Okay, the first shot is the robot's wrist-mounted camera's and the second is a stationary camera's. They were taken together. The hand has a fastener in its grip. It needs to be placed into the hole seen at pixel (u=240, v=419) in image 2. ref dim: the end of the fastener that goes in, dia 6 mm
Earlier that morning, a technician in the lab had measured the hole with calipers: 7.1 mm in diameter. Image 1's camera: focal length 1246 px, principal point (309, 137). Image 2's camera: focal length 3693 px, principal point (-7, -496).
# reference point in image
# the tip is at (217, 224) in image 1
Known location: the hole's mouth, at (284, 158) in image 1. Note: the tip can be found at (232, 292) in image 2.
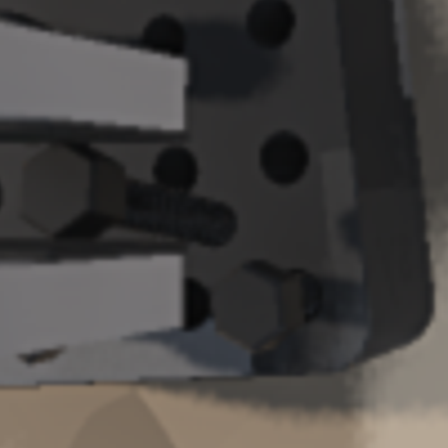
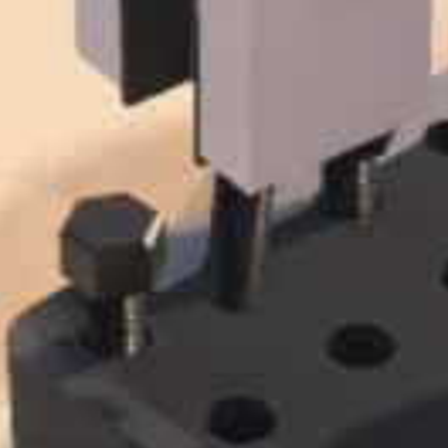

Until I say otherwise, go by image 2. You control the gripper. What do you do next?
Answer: Tilt the fastener's tail end 6° left and 7° farther from the camera, pivoting on its tip. Shift the fastener 10 mm closer to the camera. Then push it straight in.
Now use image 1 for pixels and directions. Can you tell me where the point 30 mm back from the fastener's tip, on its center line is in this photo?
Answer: (75, 192)
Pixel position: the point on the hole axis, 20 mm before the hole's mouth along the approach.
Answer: (206, 158)
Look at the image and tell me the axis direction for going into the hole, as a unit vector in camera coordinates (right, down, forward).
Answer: [0.42, 0.01, 0.91]
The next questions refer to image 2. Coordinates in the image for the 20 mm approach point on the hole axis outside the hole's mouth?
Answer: (236, 249)
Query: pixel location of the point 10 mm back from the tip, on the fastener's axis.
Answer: (240, 216)
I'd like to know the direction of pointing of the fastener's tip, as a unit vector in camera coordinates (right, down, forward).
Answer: [-0.05, 0.84, 0.54]
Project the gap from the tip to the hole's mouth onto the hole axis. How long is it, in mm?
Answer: 7 mm
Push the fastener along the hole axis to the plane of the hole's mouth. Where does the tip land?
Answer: (234, 353)
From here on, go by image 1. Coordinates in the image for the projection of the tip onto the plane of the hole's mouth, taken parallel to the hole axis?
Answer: (245, 222)
